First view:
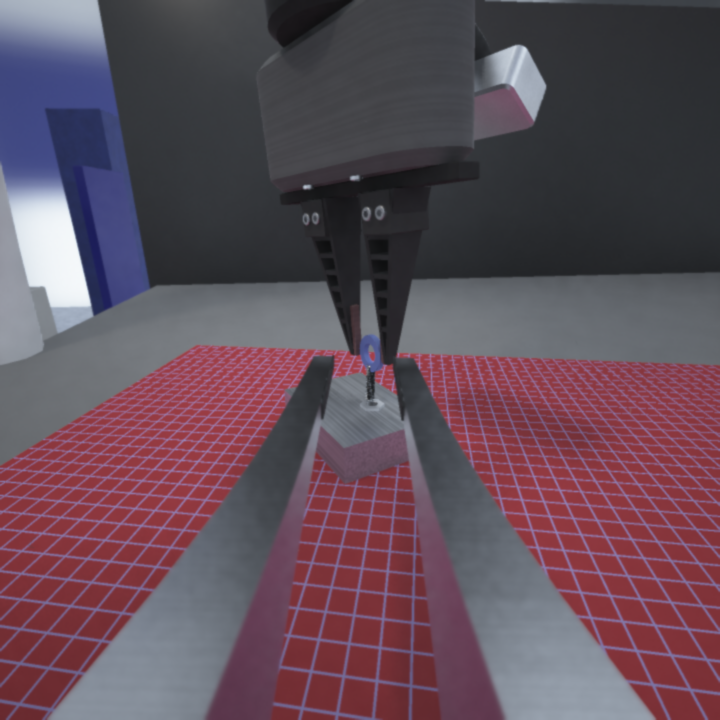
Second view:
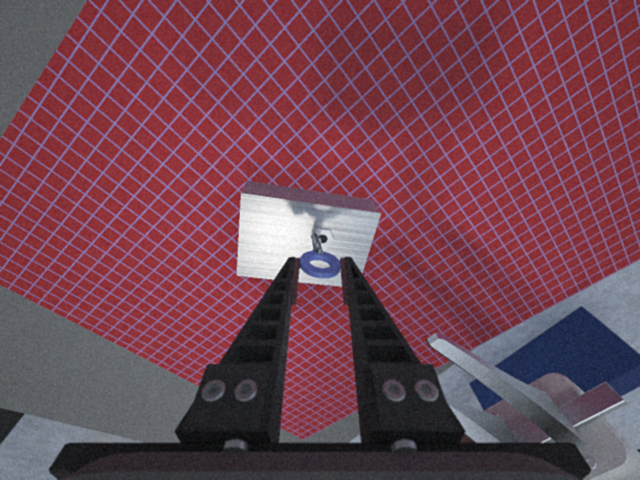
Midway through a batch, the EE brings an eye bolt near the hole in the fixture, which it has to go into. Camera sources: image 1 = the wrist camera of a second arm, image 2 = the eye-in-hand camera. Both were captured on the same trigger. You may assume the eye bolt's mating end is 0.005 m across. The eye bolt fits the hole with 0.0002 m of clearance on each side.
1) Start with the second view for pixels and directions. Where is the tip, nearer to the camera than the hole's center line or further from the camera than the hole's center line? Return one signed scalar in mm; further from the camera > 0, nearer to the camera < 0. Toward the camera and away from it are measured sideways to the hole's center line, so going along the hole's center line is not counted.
-2.4

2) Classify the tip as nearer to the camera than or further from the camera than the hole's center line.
nearer
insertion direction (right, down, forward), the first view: [0.01, 0.94, 0.35]

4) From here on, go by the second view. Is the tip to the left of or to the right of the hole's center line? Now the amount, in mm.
left, 3.7 mm

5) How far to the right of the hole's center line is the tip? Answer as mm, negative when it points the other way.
-3.7
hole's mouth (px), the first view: (372,403)
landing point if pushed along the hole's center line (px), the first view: (369,400)
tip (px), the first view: (369,398)
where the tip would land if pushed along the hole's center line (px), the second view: (315,236)
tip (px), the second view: (315,236)
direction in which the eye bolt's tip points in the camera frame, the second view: [-0.10, -0.49, 0.87]
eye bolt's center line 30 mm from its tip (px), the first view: (371,346)
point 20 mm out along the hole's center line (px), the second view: (325,259)
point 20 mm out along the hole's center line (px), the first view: (372,368)
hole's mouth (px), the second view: (322,239)
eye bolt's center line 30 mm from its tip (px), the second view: (320,268)

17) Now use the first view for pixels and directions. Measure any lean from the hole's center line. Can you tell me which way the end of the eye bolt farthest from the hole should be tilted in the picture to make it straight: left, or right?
Left

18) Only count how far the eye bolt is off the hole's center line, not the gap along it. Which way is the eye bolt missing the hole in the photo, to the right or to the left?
It's missing it to the left.

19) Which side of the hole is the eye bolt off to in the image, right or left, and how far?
Left, 1.2 mm
